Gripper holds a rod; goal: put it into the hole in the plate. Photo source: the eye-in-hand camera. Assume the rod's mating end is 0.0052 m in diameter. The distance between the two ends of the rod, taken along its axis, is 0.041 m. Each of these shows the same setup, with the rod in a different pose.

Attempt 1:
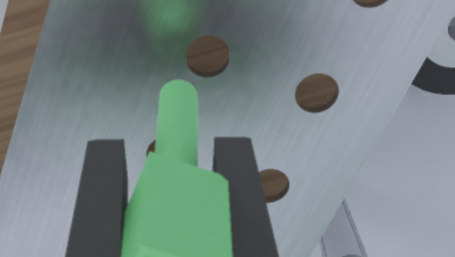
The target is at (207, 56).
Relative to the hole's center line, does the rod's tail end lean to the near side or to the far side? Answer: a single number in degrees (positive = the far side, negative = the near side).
0
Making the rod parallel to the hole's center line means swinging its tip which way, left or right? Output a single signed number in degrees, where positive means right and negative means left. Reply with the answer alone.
-2
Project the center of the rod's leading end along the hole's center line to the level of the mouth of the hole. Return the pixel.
(177, 66)
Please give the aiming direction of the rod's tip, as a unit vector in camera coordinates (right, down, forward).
[0.03, -0.58, 0.82]
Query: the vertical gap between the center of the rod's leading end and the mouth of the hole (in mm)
9.4 mm

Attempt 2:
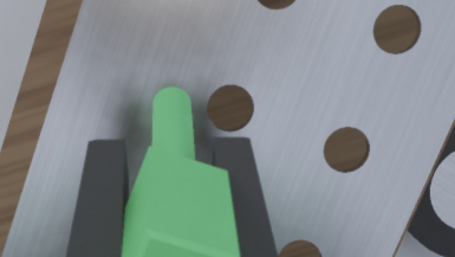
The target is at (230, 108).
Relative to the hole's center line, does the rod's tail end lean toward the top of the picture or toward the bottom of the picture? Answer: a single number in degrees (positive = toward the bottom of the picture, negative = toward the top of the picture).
16
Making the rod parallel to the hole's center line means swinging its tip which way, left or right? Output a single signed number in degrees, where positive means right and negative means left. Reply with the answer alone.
0
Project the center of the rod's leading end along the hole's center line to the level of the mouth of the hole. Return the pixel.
(171, 102)
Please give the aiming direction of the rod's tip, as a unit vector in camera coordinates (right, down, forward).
[0.00, -0.52, 0.85]
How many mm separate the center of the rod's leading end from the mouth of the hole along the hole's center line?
Can't tell exactly from nearly end-on: probably 0 to 10 mm. A side view would settle it.

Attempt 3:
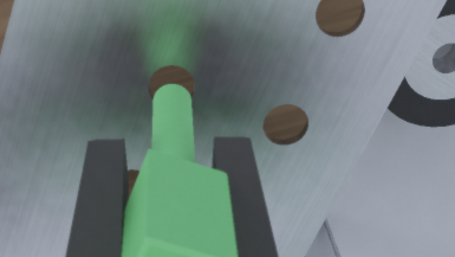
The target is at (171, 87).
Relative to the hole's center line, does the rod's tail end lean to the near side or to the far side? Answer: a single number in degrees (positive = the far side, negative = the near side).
0
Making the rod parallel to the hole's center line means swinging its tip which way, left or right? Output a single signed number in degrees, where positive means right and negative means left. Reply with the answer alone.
0
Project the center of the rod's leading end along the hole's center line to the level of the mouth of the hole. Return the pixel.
(171, 90)
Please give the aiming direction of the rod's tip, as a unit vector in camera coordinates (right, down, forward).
[0.00, -0.55, 0.84]
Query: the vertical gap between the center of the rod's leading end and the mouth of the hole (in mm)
3.2 mm

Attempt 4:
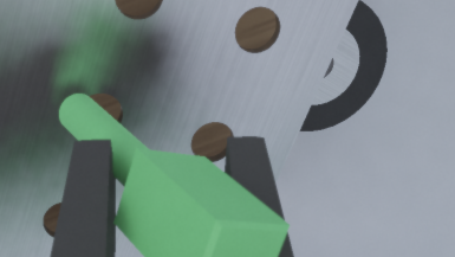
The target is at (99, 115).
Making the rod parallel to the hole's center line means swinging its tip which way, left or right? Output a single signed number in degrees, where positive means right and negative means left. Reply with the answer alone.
15
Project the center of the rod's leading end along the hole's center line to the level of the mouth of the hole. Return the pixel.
(73, 104)
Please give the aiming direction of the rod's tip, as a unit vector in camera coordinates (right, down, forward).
[-0.47, -0.46, 0.76]
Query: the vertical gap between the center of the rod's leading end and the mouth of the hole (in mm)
1.9 mm
